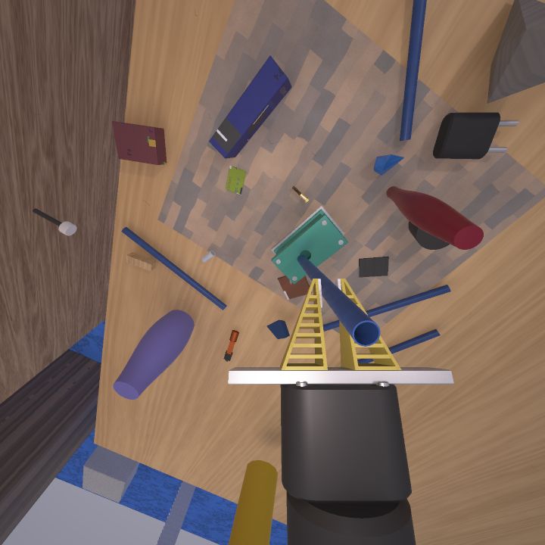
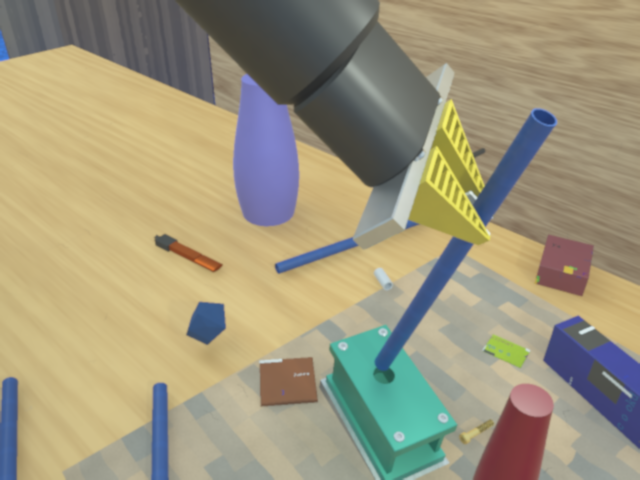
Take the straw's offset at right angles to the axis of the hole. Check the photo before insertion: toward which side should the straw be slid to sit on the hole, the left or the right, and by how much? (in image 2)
The right, 2.3 mm

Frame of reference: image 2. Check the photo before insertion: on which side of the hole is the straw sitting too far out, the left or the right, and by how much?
The left, 2.3 mm

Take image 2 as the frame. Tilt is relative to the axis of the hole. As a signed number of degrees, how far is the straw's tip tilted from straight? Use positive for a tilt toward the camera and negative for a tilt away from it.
-6°

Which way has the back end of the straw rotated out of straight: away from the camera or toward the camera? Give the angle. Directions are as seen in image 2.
Toward the camera, 6°

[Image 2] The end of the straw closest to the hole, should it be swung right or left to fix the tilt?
It should be swung right.

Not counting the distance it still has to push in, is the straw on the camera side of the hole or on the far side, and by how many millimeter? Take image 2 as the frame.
On the far side, 4.2 mm.
